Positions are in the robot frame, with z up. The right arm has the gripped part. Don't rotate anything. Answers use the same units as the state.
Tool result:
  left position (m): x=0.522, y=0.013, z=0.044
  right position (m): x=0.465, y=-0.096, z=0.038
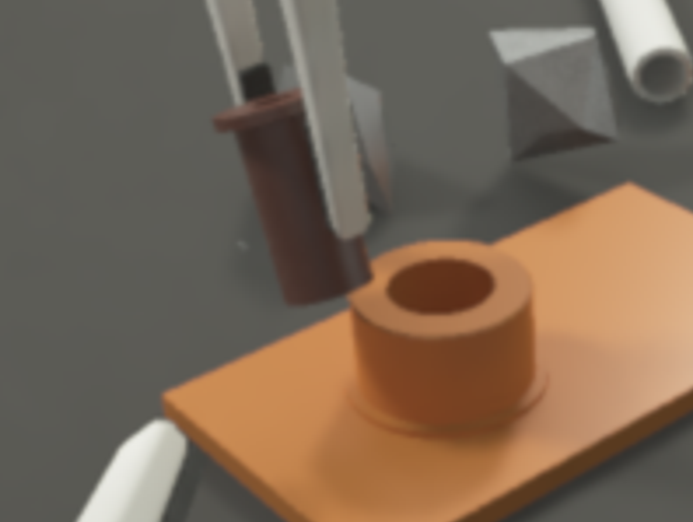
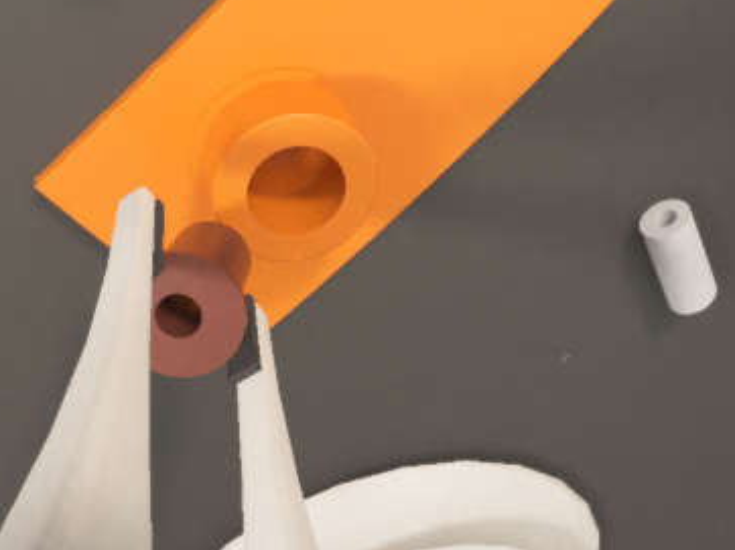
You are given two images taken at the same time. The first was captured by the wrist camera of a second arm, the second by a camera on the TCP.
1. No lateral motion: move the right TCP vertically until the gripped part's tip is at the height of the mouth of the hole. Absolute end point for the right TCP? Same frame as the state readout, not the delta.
x=0.465, y=-0.096, z=0.033
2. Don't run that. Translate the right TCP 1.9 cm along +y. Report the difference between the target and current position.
x=0.000, y=0.019, z=0.000
